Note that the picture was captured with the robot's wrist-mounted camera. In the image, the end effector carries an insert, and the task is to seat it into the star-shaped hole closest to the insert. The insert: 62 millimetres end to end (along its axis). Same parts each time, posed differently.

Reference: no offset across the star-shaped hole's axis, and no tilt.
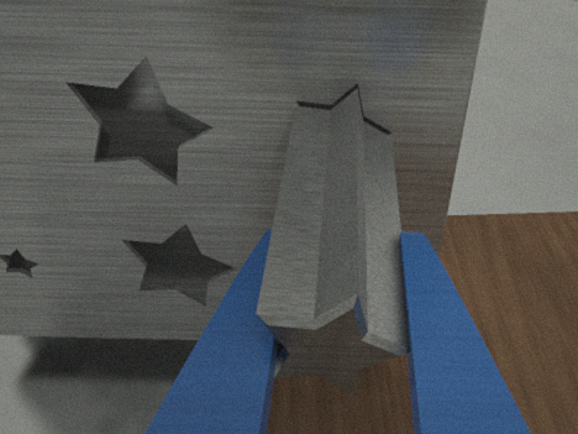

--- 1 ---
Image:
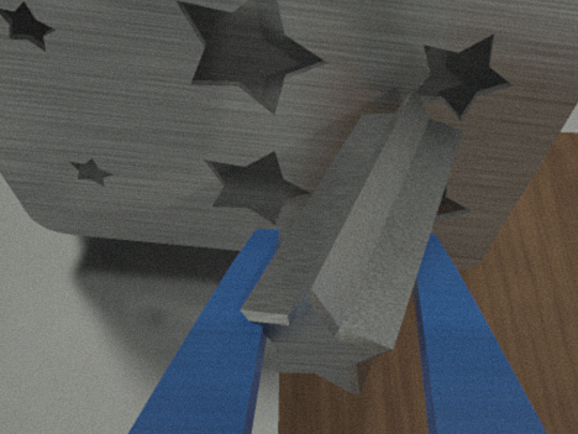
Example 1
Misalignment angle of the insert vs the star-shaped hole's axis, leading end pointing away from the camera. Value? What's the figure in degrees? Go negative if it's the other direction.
16
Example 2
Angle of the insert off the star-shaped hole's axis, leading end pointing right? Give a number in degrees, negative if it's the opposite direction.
13
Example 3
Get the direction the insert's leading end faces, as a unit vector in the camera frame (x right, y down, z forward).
[0.31, -0.66, 0.69]
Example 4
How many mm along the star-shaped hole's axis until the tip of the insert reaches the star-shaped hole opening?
8 mm

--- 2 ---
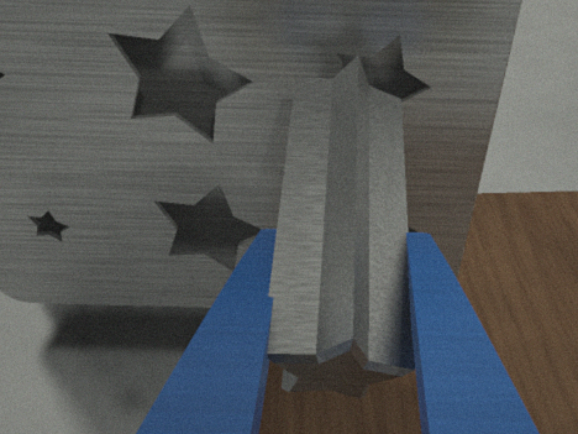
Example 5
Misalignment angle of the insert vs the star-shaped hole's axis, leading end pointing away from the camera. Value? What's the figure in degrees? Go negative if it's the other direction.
-14
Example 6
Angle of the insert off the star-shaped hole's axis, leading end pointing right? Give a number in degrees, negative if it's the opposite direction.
1
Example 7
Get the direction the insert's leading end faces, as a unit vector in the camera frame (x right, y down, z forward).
[0.02, -0.83, 0.55]
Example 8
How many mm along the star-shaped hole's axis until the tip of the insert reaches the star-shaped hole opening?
10 mm

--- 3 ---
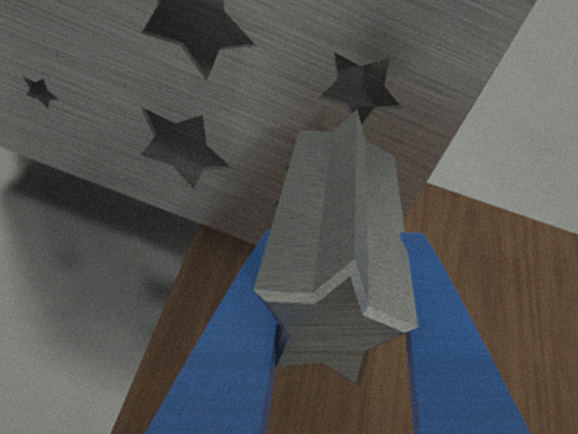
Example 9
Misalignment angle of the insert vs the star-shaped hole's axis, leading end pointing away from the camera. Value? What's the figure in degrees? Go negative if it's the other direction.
18
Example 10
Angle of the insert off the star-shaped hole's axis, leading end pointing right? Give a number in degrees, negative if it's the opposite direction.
-6
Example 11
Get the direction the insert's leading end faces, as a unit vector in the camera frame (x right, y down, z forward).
[0.02, -0.56, 0.83]
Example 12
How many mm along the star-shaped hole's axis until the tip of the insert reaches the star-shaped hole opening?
25 mm

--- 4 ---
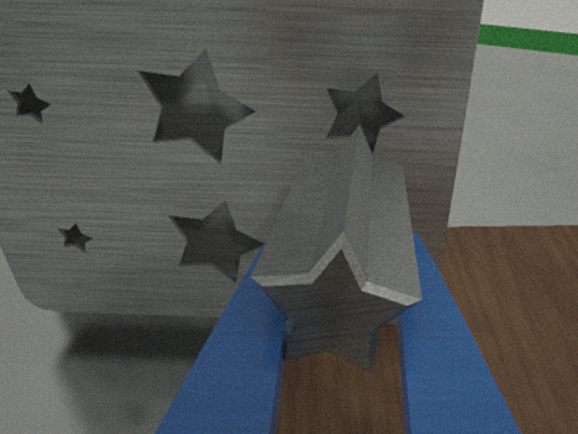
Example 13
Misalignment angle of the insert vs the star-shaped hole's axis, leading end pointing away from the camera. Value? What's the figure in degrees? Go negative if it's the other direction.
9
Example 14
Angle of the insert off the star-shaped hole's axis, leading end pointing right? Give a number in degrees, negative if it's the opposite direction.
2
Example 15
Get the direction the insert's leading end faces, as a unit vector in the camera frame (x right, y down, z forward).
[0.05, -0.46, 0.89]
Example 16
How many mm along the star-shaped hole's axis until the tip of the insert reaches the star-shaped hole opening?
26 mm

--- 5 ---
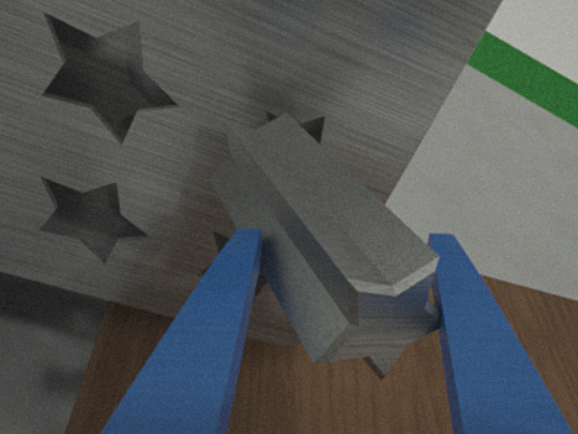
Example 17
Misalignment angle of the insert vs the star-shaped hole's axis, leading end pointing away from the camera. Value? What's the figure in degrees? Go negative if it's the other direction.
14
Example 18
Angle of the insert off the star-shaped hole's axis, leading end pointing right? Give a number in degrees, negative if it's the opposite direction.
-23
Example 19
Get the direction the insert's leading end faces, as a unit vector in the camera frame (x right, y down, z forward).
[-0.43, -0.54, 0.73]
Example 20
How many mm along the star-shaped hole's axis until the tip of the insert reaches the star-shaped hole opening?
12 mm
